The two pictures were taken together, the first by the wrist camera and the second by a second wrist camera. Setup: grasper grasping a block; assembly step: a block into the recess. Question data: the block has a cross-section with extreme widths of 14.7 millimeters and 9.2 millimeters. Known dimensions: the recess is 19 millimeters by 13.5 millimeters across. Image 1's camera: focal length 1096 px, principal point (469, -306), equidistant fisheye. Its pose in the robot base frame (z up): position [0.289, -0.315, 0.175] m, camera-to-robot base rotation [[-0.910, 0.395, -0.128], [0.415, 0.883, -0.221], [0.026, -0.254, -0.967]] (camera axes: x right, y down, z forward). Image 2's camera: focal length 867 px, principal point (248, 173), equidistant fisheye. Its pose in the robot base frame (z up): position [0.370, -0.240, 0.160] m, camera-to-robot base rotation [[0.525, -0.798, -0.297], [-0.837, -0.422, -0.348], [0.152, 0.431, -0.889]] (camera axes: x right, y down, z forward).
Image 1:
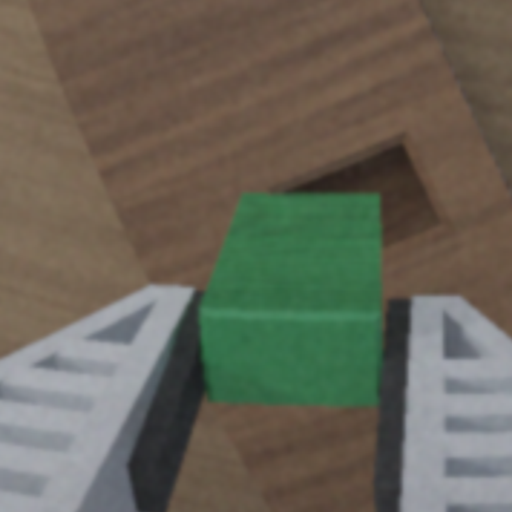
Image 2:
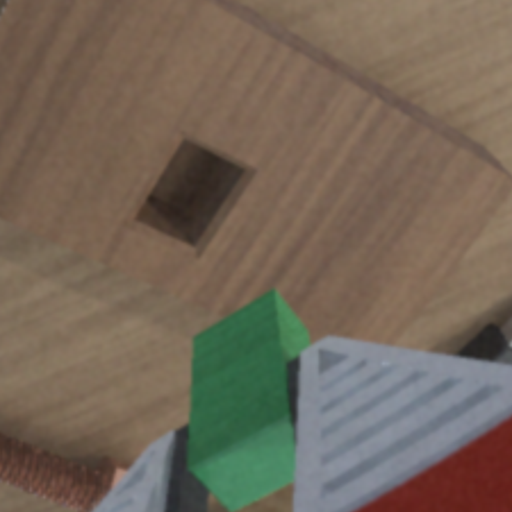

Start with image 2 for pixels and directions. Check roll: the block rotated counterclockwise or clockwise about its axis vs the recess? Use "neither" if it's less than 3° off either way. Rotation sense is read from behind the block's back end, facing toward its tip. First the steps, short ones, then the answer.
Across its tip, its midline runs from (213, 353) to (288, 309)
Matched to the recess, that would run from (226, 363) to (274, 298)
So it's rolled about 24° clockwise
Answer: Clockwise
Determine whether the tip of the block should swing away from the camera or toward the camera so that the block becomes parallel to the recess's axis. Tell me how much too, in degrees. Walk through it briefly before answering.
Tip at (250, 331)
30 mm back along its center line: (258, 460)
If it were straight, that would be at (287, 471)
The difference has a component of 16.0 px toward the camera
At about 5.53 px/mm, that's 16.0 / 5.53 = 2.9 mm
Its back end leans asin(2.9 / 30) = 6° that way, so its tip points away from the camera
Answer: Toward, 6°
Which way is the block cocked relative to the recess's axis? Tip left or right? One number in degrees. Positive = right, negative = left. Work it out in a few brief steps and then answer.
Tip at (250, 331)
30 mm back along its center line: (258, 460)
If it were straight, that would be at (287, 471)
The difference has a component of 25.5 px left
At about 8.18 px/mm, that's 25.5 / 8.18 = 3.1 mm
Its back end leans asin(3.1 / 30) = 6° that way, so its tip points right
Answer: +6
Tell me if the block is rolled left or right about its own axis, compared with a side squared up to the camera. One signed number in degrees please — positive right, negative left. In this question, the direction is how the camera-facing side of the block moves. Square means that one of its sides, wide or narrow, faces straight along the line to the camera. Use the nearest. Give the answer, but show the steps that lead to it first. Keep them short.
Across its tip, its midline runs from (213, 353) to (288, 309)
Square to the camera, that would run from (205, 334) to (295, 328)
So it's rolled about 31° left
Answer: -31
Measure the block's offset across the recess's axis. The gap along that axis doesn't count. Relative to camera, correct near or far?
Near
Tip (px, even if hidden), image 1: (312, 231)
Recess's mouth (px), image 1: (361, 210)
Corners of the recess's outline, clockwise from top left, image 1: (281, 193), (402, 144), (442, 226), (321, 275)
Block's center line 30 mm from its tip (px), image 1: (293, 354)
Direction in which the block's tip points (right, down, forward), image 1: [-0.08, 0.13, 0.99]
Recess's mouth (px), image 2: (190, 198)
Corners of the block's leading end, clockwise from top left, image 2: (197, 335), (273, 290), (302, 327), (228, 371)
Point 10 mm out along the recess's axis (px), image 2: (195, 224)
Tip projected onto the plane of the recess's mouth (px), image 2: (218, 212)
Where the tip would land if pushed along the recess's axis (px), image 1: (343, 171)
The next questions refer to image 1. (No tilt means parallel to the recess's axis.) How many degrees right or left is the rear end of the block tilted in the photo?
3° right.
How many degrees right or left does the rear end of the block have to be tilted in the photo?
3° left.
